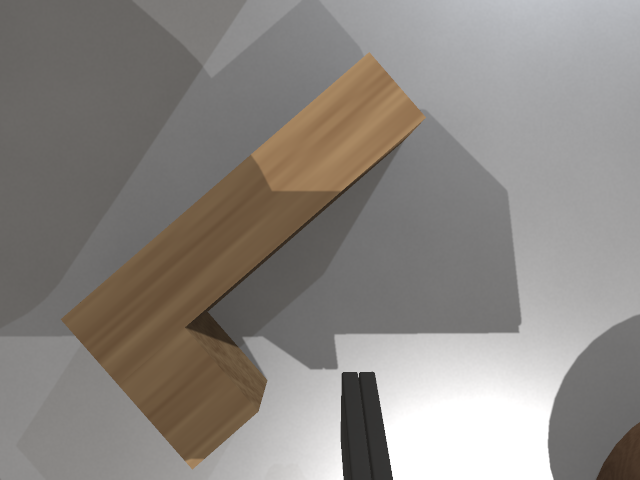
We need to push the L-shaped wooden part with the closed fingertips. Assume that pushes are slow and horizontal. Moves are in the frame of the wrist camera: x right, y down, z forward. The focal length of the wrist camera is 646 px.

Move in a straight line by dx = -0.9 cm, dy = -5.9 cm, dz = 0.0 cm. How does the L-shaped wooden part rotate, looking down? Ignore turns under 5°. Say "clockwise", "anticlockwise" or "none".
anticlockwise

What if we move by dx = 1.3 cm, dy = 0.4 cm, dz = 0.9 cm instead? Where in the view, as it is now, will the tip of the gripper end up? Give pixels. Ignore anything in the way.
[414, 414]

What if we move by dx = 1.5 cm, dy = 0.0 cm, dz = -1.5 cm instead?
[442, 424]
